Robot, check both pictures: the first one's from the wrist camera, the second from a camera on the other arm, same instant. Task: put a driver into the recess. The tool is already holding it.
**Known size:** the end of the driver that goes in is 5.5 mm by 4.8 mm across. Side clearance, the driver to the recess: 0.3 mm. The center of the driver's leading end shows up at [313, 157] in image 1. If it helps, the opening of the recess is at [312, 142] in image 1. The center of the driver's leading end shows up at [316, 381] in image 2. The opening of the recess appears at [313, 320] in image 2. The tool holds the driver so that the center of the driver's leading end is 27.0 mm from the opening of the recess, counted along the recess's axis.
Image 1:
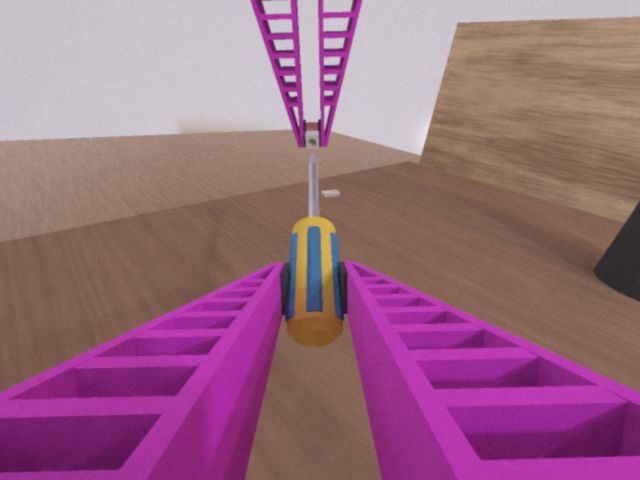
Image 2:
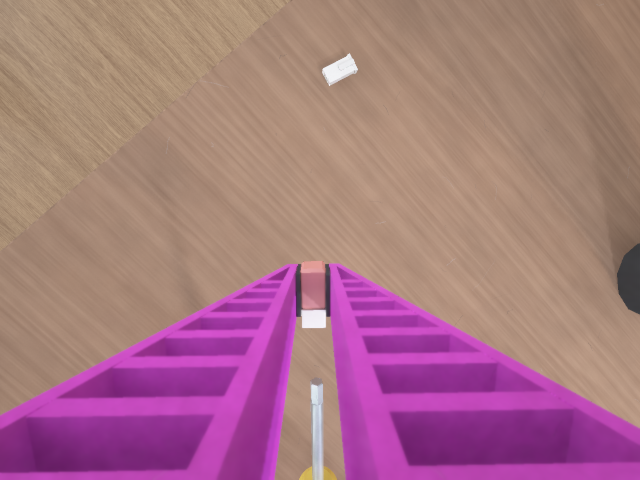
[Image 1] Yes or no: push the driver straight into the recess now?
No. Tilt the driver's tail end 2 degrees to the near side, pivoting on its tip. Roll it 9 degrees counterclockwise, as seen from its tail end. Shift the driver 1 mm left and 3 mm to the far side. Then slide it straight in.
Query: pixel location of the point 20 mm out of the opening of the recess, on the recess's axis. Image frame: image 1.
[312, 156]
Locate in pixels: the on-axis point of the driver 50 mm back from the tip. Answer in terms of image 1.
[313, 210]
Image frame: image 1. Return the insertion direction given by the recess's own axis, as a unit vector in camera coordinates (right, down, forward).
[-0.02, -0.71, 0.71]
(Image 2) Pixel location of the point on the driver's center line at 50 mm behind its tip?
[317, 464]
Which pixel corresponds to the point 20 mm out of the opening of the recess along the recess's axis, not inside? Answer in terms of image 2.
[314, 362]
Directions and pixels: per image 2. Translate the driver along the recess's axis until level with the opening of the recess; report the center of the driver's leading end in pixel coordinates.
[315, 324]
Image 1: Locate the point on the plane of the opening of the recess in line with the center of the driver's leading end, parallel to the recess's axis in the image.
[313, 138]
